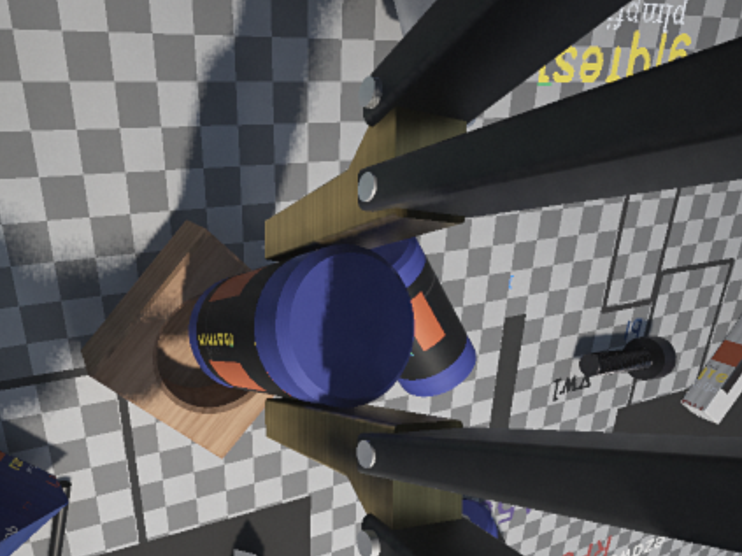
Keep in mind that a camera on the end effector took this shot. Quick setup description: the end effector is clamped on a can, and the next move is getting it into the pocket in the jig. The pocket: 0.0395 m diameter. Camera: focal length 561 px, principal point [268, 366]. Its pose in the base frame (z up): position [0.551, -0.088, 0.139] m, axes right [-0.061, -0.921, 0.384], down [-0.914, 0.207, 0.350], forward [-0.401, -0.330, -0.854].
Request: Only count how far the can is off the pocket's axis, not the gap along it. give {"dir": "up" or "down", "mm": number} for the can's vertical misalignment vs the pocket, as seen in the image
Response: {"dir": "up", "mm": 11.3}
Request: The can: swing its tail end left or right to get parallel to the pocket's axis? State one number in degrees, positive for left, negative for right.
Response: 3
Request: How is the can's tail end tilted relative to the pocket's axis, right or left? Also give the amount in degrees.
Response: 3° right
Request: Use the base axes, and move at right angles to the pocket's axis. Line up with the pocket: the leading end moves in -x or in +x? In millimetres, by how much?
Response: 11.0 mm -x
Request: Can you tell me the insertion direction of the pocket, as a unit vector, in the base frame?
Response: [0.00, 0.00, -1.00]
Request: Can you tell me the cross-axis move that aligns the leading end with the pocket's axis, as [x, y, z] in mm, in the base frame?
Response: [-11.0, 3.8, 0.0]
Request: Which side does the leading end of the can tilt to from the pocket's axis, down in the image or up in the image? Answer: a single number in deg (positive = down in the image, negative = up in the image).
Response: 18
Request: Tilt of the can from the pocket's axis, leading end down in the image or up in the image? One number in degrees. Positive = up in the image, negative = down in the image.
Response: -18
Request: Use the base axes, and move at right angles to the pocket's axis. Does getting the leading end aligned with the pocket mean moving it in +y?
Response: yes
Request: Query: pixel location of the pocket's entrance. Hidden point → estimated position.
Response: [217, 354]
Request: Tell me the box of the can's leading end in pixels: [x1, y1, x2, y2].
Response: [193, 284, 283, 381]
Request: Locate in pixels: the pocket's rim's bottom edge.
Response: [219, 408]
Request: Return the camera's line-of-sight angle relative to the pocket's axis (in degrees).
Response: 27
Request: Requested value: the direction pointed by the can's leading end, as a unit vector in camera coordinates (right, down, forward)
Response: [-0.42, -0.03, 0.91]
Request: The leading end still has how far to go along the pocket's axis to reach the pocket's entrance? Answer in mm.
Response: 13.5 mm
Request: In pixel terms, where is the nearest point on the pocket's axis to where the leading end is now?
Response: [231, 368]
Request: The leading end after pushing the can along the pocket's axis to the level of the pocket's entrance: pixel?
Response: [225, 320]
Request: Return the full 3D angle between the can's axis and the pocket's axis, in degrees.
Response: 19
